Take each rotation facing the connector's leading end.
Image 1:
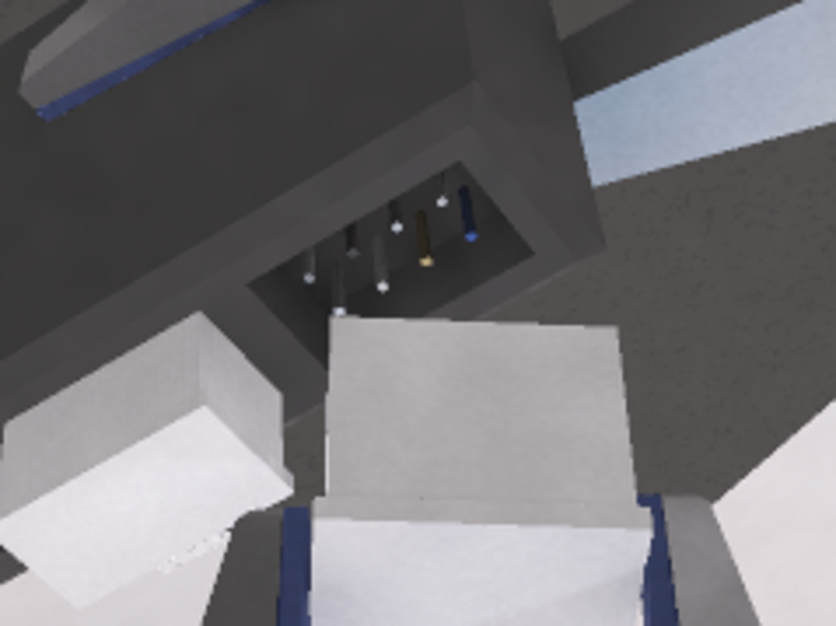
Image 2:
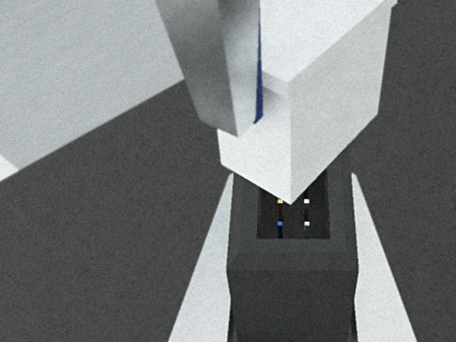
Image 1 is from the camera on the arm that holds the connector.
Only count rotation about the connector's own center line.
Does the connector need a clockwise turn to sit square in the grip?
Yes
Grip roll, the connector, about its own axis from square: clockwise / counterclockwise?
Counterclockwise
